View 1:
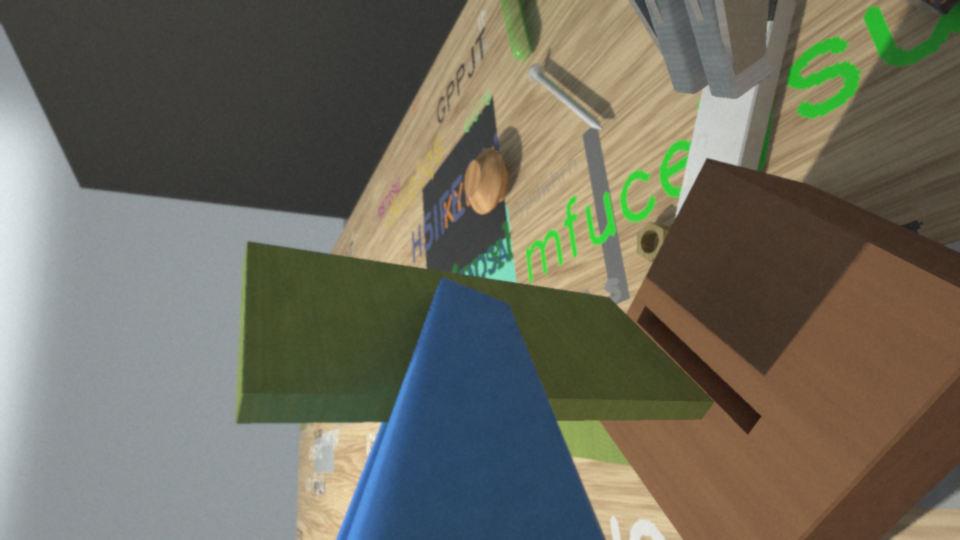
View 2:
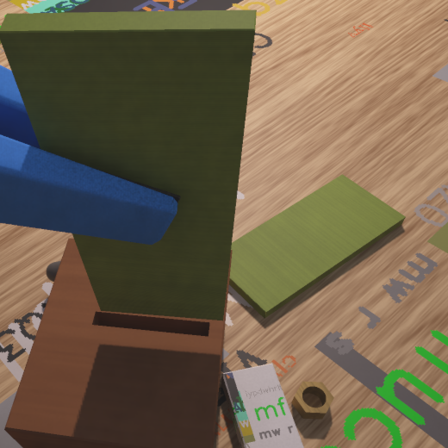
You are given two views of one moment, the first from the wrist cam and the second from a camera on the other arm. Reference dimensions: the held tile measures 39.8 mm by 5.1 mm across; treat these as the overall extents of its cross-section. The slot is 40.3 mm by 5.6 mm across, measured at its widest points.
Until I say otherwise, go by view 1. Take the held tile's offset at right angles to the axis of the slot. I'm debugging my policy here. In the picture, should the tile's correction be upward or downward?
Downward
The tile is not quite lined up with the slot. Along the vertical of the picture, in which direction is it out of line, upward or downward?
Upward
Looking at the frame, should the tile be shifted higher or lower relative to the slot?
Lower
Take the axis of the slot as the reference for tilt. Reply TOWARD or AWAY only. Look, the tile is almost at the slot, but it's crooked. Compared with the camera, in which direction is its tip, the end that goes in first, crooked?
AWAY
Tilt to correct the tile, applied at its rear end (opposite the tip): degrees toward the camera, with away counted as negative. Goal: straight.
-2.8°
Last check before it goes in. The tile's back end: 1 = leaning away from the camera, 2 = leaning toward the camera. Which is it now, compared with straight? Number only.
2
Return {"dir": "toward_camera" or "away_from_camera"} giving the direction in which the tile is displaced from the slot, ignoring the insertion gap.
{"dir": "away_from_camera"}
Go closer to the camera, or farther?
Closer.
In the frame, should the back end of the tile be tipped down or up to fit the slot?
down
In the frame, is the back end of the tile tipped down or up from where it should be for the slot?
up
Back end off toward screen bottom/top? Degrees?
Toward screen top, 3.5°
